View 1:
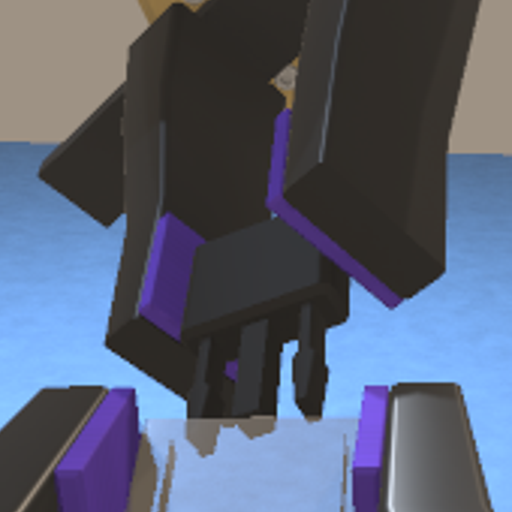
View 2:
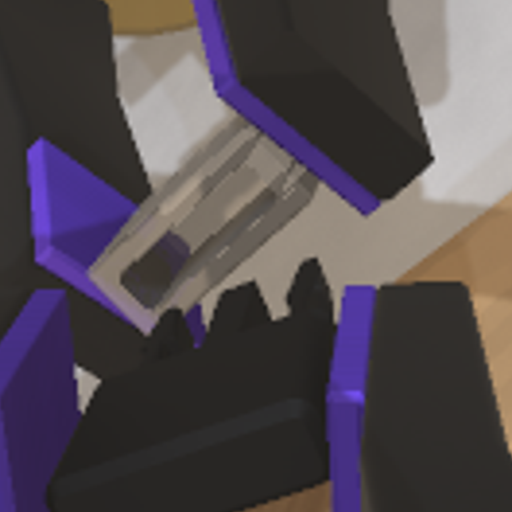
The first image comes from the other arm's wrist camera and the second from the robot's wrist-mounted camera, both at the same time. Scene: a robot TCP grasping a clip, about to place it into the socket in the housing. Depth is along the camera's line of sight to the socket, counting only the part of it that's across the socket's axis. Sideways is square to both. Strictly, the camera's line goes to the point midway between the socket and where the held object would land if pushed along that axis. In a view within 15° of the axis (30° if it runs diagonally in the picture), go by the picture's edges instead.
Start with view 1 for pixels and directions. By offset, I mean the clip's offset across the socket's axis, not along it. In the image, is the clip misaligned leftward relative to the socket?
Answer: Yes
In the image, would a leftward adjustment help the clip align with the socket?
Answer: No
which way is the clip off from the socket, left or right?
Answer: left
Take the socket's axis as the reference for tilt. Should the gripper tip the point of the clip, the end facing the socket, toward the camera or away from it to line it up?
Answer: Away from it
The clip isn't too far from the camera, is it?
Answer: Yes, it is.
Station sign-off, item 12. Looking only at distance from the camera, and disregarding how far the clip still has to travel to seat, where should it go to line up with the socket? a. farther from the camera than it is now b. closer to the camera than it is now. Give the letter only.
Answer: b
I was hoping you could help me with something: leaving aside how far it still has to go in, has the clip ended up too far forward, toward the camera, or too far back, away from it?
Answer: back
